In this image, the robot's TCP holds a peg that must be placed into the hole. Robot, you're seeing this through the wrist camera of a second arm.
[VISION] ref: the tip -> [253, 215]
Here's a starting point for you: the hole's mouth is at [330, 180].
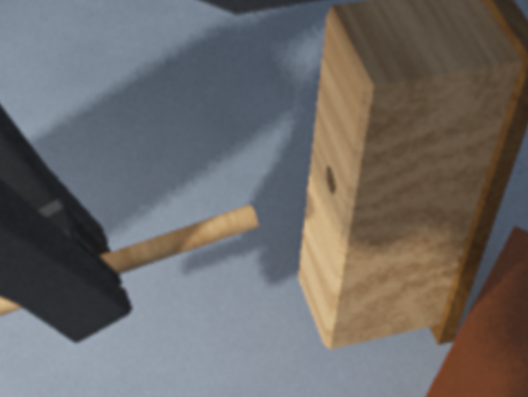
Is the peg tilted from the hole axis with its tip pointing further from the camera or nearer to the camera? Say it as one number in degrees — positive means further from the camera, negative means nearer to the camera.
-1

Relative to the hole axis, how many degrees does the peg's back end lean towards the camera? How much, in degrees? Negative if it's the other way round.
-1

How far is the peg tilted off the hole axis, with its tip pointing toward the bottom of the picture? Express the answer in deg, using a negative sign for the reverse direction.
-8

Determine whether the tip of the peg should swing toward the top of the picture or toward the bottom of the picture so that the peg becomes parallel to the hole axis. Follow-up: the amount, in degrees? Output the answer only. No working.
Down, 8°

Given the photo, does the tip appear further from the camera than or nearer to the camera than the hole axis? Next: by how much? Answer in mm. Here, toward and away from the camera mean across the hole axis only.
Further, 1.9 mm

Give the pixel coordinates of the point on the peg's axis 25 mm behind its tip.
[133, 257]

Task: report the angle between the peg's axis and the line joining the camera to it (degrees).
80°

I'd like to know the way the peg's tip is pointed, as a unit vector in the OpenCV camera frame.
[0.93, -0.33, 0.18]

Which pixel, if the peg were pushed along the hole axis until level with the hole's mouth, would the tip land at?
[331, 200]

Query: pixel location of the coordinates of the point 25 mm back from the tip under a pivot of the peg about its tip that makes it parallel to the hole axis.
[128, 240]
